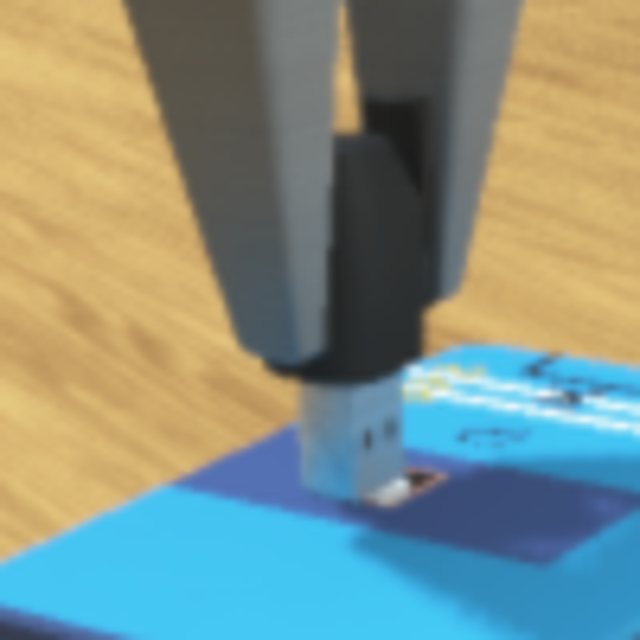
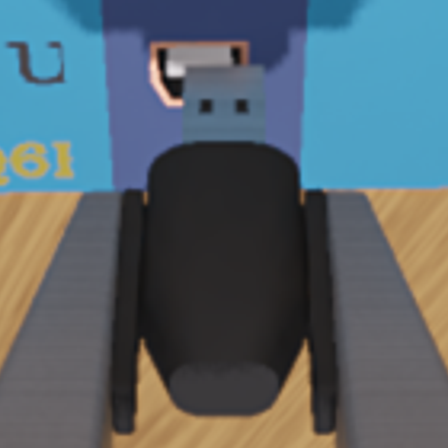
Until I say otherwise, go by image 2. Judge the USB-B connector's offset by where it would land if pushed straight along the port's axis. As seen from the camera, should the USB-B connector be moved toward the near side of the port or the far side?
near
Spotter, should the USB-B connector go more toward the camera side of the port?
Yes
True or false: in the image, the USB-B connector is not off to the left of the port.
True
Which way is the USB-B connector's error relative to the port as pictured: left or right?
Right
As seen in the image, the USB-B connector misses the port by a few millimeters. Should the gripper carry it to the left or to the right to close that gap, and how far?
To the left, 2.4 mm
